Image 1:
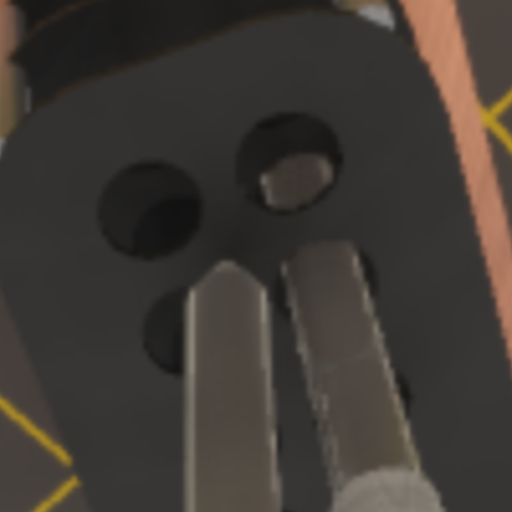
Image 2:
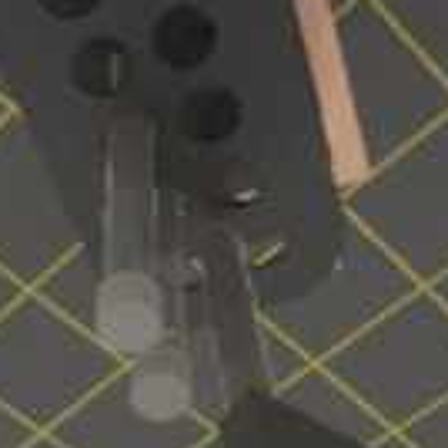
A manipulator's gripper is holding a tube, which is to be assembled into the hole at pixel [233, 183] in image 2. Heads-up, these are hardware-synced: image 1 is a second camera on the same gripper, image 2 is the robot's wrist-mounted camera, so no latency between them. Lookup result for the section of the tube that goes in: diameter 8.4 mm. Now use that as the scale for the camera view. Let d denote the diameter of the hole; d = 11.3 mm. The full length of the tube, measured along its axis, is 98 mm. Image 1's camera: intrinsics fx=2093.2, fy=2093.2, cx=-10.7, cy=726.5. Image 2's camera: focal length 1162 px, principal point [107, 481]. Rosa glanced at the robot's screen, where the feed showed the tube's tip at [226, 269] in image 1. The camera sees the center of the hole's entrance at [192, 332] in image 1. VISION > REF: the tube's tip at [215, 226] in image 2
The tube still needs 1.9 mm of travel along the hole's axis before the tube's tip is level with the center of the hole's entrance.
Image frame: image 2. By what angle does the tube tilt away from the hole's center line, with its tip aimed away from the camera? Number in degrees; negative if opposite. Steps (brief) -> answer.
Tip at [215, 226]
30 mm back along its center line: [233, 316]
If it were straight, that would be at [222, 324]
The difference has a component of 6.8 px closer to the camera
At about 4.51 px/mm, that's 6.8 / 4.51 = 1.5 mm
Its rear end leans asin(1.5 / 30) = 3° that way, so its tip points farther from the camera
Answer: 3
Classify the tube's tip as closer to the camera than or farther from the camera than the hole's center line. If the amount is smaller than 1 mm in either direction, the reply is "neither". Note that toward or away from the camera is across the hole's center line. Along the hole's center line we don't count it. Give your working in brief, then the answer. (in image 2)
Image 2: tip at [215, 226], hole at [233, 183]
Image 1: tip at [226, 269], hole at [192, 332]
Let g be the gap along the axis, d the offset away from image 2's camera, and s the offset to the right in image 2
s ≈ -4.2 mm
In image 2 it looks 7.6 mm out along the axis: 0.53 g + 0.85 d + 0.01 s = 7.6
In image 1 it looks -6.0 mm out along the axis: 0.45 g - 0.89 d - 0.04 s = -6.0
Solving: g = 1.8 mm, d = 7.9 mm
Answer: farther
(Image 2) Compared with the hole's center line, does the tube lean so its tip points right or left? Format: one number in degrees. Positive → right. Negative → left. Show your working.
Tip at [215, 226]
30 mm back along its center line: [233, 316]
If it were straight, that would be at [222, 324]
The difference has a component of 11.5 px right
At about 5.72 px/mm, that's 11.5 / 5.72 = 2.0 mm
Its rear end leans asin(2.0 / 30) = 4° that way, so its tip points left
Answer: -4
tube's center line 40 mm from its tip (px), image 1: [232, 477]
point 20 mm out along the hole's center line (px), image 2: [239, 245]
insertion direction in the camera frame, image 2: [0.02, -0.72, 0.69]
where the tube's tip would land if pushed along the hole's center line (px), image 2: [215, 221]
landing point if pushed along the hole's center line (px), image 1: [225, 262]
